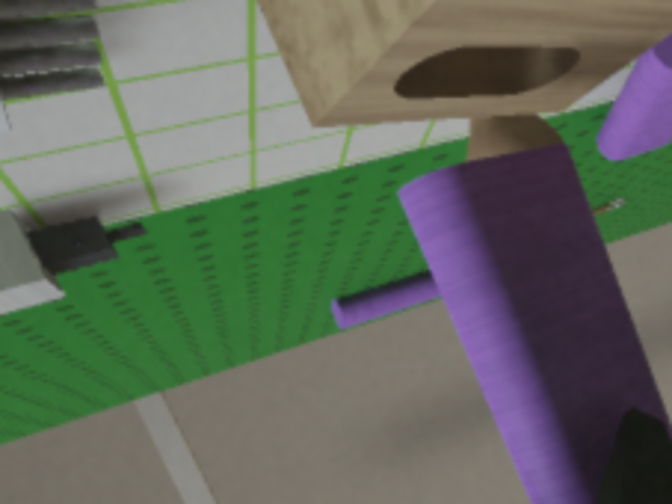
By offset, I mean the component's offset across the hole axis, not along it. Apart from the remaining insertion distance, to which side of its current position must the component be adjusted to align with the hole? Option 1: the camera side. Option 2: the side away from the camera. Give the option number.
1

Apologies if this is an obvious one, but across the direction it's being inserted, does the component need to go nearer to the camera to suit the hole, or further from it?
nearer

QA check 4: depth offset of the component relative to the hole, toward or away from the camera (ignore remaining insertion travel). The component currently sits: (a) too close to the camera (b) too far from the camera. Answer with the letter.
b

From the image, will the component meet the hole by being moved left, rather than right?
No

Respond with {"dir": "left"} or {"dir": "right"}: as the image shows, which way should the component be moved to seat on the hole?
{"dir": "right"}

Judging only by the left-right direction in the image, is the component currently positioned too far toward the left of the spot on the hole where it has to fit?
Yes

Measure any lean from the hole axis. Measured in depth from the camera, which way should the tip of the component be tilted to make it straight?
Away from the camera
